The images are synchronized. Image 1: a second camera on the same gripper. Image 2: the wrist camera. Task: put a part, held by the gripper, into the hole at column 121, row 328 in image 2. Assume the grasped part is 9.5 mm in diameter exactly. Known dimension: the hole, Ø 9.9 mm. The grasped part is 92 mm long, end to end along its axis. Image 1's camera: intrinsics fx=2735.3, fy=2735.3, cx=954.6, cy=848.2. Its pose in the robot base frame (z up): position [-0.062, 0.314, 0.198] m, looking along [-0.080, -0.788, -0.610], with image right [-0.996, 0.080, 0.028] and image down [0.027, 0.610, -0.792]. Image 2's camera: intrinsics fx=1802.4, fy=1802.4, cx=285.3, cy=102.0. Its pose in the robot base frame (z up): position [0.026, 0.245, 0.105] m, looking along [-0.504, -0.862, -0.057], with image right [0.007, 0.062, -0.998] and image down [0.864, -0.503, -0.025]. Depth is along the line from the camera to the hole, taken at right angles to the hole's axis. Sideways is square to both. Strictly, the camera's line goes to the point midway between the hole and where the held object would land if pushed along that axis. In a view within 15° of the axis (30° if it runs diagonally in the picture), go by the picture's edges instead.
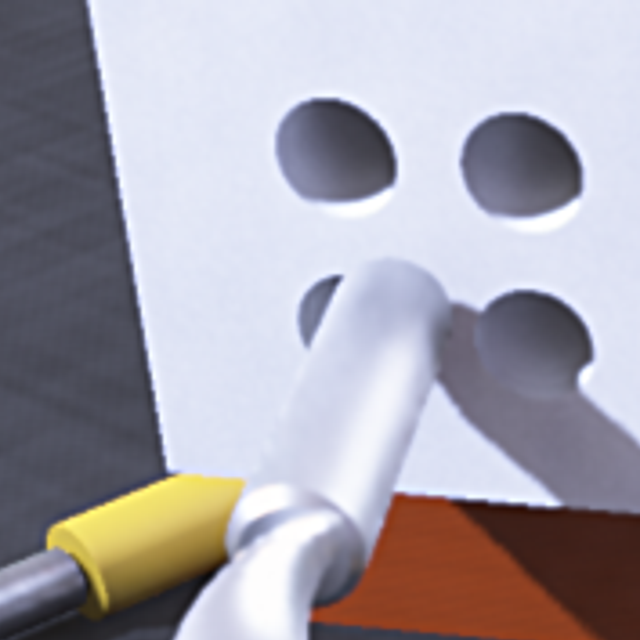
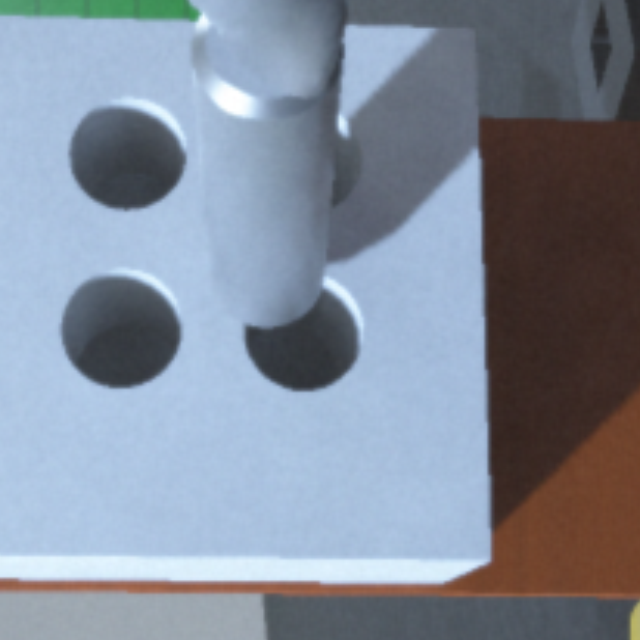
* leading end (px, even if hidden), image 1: [396, 308]
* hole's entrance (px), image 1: [336, 157]
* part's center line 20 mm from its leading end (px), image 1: [350, 418]
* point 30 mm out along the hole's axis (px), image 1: [206, 331]
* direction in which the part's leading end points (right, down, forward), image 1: [0.00, -0.57, 0.82]
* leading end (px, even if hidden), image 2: [266, 275]
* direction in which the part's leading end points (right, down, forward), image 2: [-0.01, 0.43, 0.90]
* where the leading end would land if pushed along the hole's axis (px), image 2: [265, 280]
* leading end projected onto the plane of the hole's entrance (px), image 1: [402, 298]
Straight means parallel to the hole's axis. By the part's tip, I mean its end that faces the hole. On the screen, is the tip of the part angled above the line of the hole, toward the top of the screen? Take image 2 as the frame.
No
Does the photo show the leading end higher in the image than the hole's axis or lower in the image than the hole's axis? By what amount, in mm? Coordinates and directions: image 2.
4 mm higher
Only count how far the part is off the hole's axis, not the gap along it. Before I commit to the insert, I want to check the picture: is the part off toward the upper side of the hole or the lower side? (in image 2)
It's off toward the upper side in the picture.
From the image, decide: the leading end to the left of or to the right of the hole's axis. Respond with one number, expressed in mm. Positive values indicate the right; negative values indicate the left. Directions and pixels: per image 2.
+12
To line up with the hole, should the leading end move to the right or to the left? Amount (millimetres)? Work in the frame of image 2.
12 mm left
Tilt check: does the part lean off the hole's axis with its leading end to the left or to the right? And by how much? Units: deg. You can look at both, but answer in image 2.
3° right
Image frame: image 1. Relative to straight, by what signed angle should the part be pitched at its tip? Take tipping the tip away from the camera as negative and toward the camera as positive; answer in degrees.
+6°
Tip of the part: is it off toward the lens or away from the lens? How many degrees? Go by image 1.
Away from the lens, 6°
